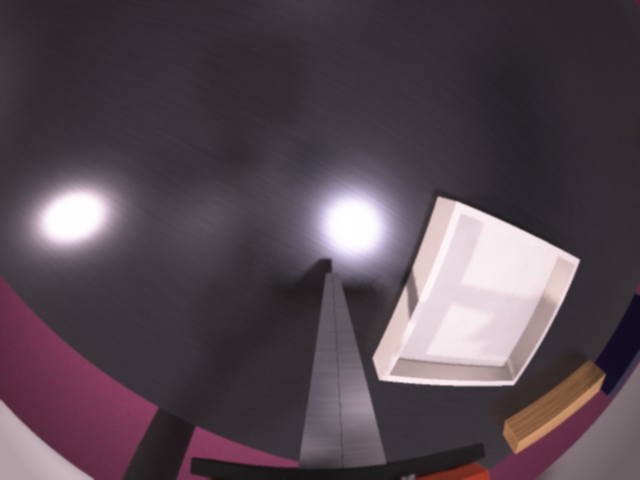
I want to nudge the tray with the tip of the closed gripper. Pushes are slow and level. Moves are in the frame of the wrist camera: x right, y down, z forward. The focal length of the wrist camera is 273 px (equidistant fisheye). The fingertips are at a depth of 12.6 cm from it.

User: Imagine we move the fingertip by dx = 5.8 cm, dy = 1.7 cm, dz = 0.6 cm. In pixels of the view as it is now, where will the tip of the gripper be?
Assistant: (439, 302)

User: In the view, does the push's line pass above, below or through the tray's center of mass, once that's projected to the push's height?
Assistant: Through it

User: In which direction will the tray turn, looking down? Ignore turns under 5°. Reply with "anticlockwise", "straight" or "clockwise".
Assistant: straight

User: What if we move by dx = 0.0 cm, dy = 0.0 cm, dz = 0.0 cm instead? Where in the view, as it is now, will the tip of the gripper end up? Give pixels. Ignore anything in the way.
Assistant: (331, 276)

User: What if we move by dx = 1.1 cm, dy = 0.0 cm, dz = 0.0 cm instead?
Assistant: (354, 275)

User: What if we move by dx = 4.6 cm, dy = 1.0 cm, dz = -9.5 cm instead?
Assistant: (582, 375)

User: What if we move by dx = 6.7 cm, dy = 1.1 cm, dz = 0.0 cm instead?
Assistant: (461, 293)

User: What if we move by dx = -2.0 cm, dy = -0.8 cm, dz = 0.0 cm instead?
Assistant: (288, 258)
